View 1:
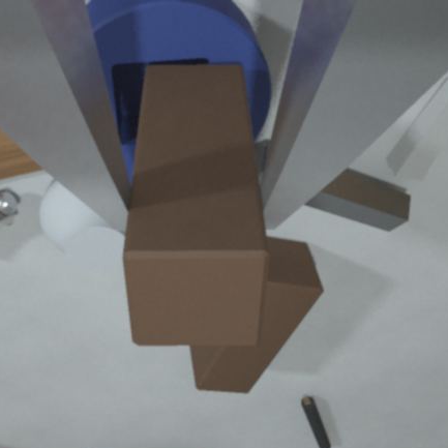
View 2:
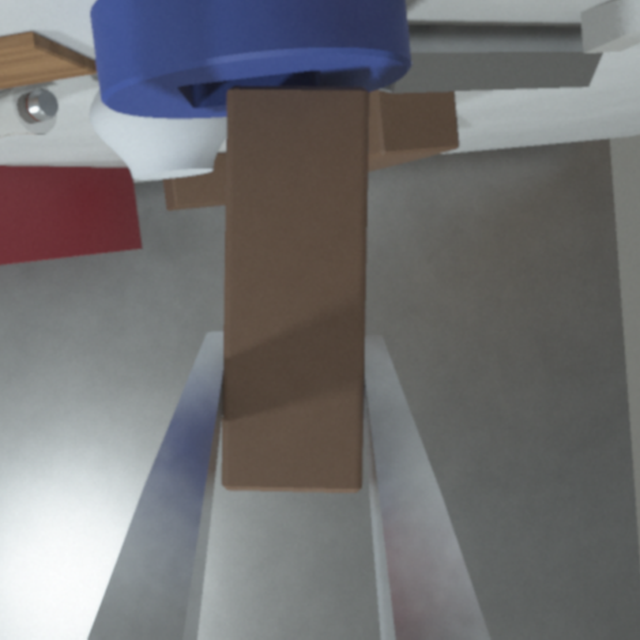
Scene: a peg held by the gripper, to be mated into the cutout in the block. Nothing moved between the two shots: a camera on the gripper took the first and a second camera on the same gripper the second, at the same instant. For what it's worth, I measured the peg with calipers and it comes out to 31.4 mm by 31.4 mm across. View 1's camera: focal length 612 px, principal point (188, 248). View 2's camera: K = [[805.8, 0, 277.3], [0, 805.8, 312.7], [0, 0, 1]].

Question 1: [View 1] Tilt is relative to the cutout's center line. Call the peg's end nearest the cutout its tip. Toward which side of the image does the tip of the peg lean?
Right
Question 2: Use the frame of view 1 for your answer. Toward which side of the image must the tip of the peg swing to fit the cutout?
Left
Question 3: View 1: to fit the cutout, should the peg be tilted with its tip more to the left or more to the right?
left
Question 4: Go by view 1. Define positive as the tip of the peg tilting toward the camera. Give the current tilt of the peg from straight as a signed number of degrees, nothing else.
-5
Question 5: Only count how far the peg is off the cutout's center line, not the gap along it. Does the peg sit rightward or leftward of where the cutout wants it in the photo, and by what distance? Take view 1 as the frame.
Rightward, 10.4 mm
